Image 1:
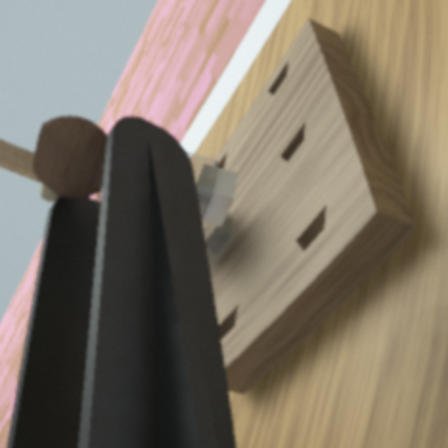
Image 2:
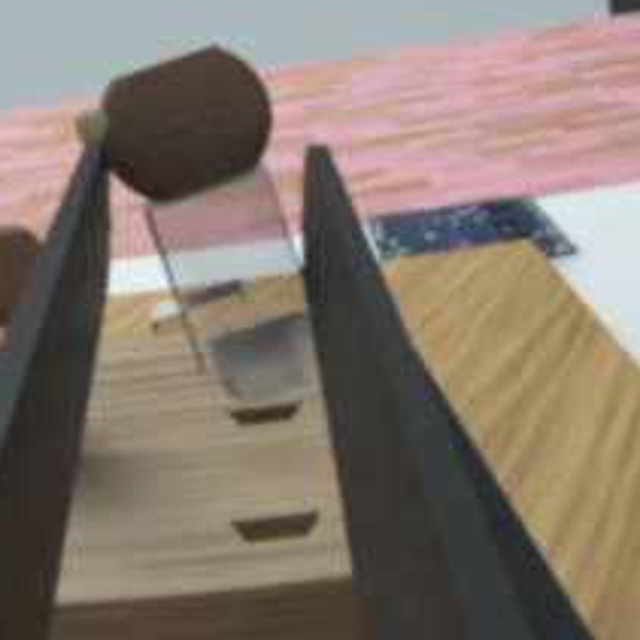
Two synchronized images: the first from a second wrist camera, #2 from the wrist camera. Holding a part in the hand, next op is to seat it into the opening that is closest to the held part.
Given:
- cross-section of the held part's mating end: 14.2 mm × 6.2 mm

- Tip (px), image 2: (275, 387)

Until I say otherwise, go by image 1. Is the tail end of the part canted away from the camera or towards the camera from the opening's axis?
Away

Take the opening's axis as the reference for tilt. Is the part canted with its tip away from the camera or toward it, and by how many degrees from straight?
Tip toward the camera, 12°
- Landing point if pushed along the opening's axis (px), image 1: (320, 237)
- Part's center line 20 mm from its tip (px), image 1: (146, 180)
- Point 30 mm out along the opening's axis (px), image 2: (253, 353)
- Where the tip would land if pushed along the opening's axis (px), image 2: (293, 542)

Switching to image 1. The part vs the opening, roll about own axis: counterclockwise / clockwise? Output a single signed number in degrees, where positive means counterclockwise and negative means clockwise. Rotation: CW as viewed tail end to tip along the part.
0
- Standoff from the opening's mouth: 27 mm
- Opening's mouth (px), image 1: (312, 231)

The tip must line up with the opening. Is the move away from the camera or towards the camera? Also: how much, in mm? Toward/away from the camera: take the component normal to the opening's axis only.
5 mm away

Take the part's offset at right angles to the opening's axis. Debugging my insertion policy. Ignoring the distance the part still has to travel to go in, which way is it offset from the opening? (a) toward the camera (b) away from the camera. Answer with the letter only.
a
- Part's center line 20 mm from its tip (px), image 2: (228, 253)
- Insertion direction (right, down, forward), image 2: [0.13, 0.97, 0.20]
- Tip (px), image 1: (228, 204)

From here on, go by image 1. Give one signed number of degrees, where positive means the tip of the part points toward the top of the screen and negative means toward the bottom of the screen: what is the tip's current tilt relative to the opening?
5

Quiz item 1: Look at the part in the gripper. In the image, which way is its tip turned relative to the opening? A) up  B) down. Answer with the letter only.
A
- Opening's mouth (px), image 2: (276, 527)
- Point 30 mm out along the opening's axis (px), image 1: (210, 193)
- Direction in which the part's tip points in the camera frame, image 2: [0.32, 0.94, 0.07]
